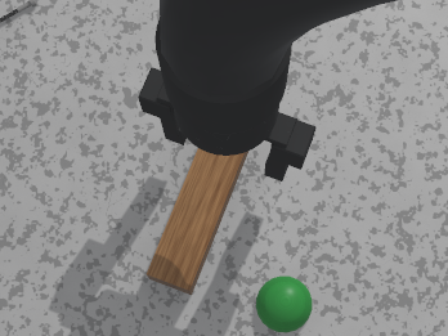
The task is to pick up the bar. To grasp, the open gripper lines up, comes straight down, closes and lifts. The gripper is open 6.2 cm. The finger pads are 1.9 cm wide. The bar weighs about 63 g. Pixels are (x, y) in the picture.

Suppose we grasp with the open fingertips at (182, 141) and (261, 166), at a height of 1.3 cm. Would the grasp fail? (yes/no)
no
